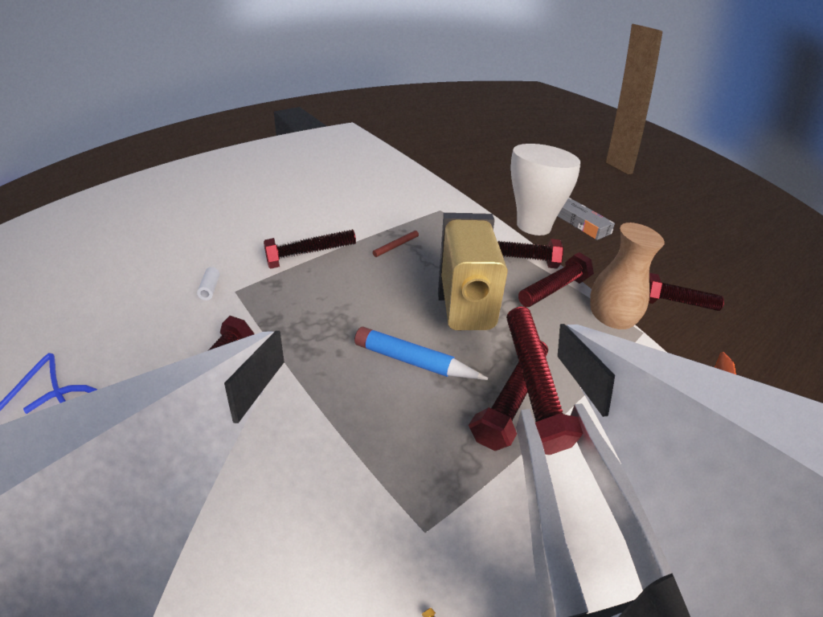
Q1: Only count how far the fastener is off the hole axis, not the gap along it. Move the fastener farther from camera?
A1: No
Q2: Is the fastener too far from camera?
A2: Yes
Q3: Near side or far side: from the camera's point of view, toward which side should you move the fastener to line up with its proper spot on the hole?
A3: Near side
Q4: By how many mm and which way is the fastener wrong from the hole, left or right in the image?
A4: 21.4 mm right
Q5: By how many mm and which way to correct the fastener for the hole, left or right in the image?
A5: 21.4 mm left
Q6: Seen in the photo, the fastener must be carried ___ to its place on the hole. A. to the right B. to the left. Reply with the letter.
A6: B
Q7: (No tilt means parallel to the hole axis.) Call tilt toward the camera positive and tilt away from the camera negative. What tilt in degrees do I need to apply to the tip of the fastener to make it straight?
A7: -8°
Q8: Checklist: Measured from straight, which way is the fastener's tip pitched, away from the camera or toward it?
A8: The tip is pitched 8° toward the camera.
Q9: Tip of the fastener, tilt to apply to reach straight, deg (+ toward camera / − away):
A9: -8°
